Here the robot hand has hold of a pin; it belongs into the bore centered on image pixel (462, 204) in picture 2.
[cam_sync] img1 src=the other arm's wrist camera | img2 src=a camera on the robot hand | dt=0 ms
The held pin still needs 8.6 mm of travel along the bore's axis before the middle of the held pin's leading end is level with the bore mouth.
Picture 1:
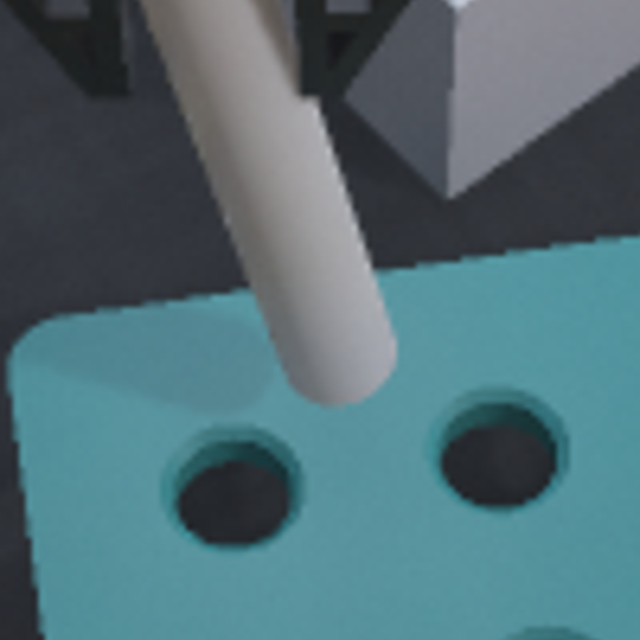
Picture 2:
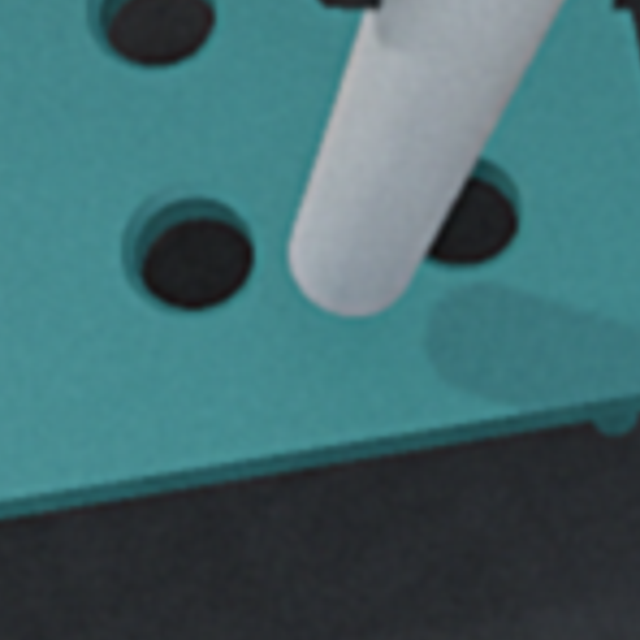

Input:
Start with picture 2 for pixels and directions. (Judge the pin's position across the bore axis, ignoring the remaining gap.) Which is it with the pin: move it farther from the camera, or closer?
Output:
Move it farther from the camera, 9 mm.
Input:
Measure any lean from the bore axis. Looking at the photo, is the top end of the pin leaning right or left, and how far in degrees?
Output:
Right, 11°
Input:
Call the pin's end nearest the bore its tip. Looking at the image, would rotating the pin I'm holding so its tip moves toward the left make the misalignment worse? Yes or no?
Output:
Yes
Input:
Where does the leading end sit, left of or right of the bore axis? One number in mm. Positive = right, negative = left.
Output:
-10
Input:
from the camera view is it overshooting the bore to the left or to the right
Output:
to the left
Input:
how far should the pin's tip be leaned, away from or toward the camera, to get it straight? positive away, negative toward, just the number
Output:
-2°
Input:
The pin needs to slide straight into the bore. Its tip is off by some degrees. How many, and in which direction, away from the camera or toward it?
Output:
2 degrees, away from the camera.
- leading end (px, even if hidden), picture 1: [340, 359]
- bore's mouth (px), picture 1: [232, 488]
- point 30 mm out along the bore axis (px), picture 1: [225, 330]
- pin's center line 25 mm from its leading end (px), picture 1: [288, 212]
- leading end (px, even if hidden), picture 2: [350, 259]
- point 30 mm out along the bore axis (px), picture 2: [473, 35]
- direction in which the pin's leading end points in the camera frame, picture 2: [-0.18, 0.19, 0.97]
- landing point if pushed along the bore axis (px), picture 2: [353, 296]
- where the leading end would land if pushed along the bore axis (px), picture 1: [340, 403]
